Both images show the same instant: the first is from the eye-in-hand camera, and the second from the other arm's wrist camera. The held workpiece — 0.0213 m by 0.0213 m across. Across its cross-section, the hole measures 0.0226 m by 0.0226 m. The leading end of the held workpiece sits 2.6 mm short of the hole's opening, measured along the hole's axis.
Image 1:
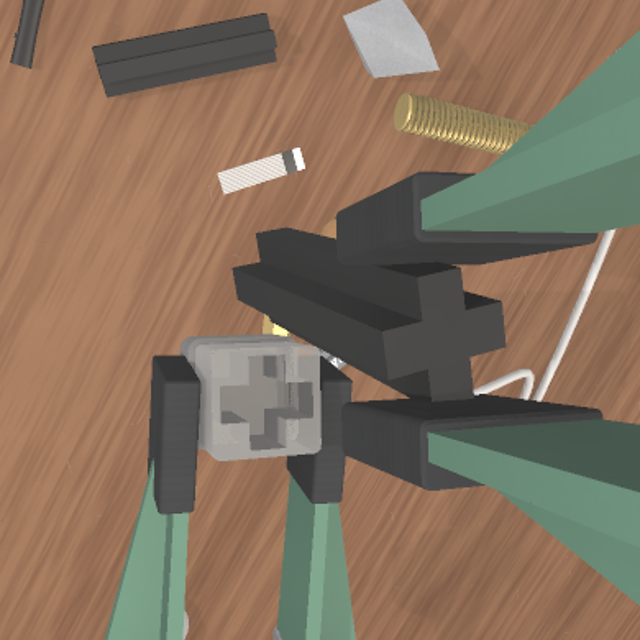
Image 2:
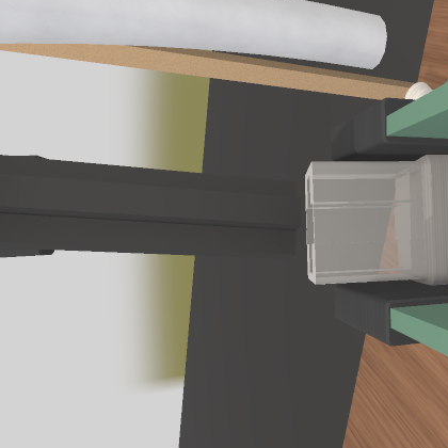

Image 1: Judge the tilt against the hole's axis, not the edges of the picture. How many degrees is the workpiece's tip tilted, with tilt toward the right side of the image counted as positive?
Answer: -5°

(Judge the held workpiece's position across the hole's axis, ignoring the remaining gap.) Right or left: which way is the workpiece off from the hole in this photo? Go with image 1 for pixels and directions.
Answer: It's off to the right.

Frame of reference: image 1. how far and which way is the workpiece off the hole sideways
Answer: 2 mm right

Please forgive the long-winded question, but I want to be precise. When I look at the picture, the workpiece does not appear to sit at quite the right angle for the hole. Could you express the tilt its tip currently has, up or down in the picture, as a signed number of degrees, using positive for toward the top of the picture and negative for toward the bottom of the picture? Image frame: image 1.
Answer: +9°

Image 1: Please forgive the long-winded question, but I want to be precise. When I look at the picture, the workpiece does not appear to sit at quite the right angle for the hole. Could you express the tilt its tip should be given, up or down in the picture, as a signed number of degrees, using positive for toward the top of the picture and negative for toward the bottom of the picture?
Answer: -9°

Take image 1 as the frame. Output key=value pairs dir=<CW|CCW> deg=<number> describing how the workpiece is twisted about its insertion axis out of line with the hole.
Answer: dir=CCW deg=11

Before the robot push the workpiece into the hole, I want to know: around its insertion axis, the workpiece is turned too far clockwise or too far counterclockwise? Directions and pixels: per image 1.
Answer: Too far counterclockwise

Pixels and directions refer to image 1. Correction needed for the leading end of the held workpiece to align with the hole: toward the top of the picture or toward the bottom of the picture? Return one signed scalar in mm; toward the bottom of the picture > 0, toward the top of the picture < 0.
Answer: +31

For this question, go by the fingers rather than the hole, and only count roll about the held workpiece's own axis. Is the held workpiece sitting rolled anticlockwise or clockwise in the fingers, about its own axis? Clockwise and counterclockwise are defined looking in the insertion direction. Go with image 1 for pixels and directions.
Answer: Anticlockwise

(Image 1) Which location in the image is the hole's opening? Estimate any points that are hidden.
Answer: (267, 402)

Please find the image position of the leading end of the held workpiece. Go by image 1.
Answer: (278, 274)

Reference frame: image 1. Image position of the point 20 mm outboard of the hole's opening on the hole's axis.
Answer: (289, 412)

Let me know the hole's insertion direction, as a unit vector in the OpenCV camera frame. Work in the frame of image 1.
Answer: [-0.38, -0.03, 0.93]

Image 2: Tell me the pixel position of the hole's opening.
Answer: (309, 225)

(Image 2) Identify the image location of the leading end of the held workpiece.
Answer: (293, 220)

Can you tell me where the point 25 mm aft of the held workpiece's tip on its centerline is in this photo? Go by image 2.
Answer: (202, 214)

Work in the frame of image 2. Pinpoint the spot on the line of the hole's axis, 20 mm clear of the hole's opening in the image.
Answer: (221, 227)

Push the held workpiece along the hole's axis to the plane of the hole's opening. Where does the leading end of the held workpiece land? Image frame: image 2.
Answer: (302, 220)

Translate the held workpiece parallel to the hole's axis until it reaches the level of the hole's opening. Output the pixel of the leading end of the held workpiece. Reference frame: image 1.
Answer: (275, 275)

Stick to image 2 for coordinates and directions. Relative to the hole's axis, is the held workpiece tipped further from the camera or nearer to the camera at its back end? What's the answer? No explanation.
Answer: Nearer

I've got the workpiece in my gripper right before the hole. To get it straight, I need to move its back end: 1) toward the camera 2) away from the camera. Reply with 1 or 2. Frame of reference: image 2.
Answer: 2
